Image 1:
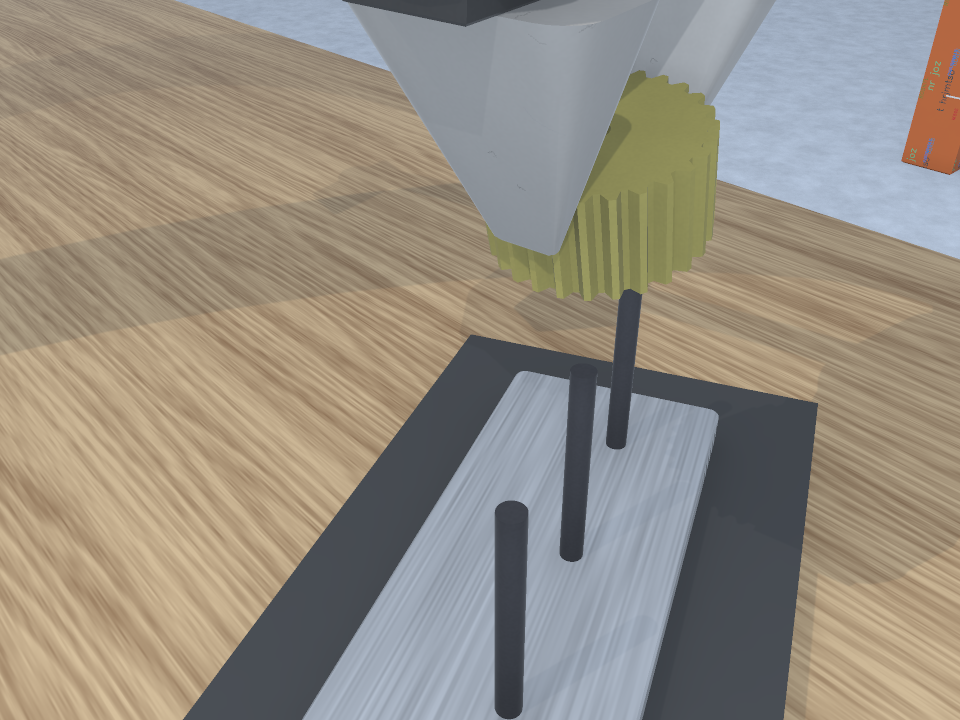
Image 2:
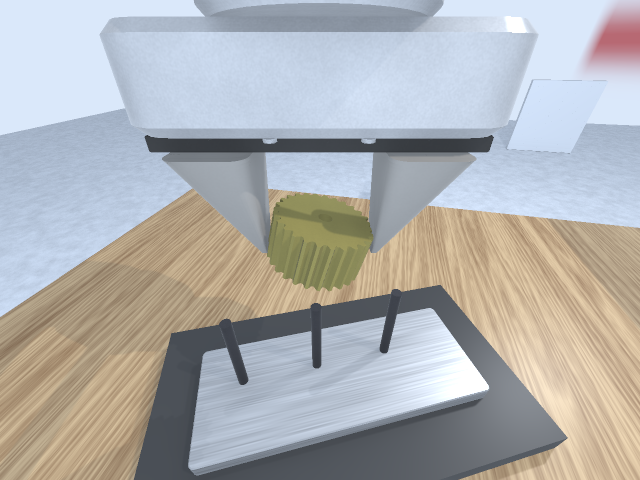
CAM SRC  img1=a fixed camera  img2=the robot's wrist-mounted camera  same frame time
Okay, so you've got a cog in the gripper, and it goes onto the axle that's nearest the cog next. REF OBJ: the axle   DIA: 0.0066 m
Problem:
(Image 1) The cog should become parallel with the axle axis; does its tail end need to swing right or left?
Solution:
Right
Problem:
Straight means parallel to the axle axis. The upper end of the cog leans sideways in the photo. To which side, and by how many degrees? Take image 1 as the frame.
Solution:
Left, 6°
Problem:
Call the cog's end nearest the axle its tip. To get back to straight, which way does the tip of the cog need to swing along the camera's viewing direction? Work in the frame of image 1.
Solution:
Toward the camera
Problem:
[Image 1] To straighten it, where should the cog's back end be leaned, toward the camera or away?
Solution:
It should be leaned away from the camera.
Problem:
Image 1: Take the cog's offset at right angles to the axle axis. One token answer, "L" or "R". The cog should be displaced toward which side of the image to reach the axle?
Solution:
L
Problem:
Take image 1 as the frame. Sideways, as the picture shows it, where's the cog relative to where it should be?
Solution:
Too far right
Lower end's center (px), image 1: (598, 225)
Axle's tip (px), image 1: (583, 370)
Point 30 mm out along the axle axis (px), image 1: (591, 258)
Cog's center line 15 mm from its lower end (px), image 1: (595, 166)
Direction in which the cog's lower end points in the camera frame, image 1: [0.14, 0.69, 0.71]
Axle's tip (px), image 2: (315, 307)
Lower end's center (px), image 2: (313, 256)
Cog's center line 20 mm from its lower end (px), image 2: (323, 224)
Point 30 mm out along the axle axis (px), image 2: (315, 268)
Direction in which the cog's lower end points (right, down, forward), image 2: [-0.24, 0.80, 0.56]
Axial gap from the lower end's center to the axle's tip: 37.7 mm
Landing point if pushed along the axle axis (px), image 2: (314, 306)
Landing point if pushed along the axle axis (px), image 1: (588, 370)
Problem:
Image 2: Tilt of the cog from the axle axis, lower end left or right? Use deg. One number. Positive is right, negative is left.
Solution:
-14
